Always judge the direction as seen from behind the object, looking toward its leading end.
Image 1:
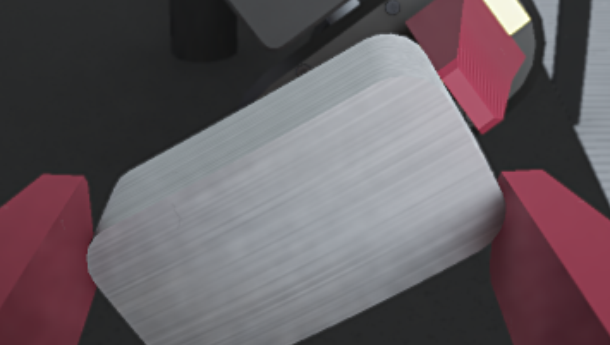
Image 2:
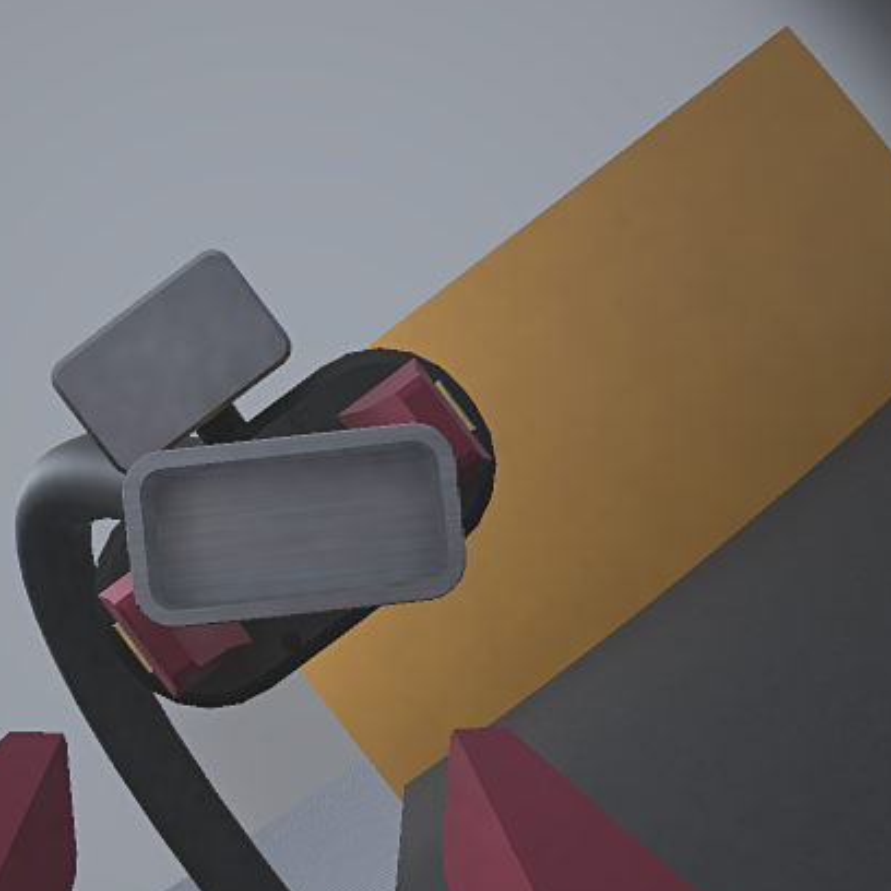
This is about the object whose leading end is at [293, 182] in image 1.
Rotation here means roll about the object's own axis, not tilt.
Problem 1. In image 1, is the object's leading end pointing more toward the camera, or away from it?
Away
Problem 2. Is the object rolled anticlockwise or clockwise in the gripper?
Anticlockwise
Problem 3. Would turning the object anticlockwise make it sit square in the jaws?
No
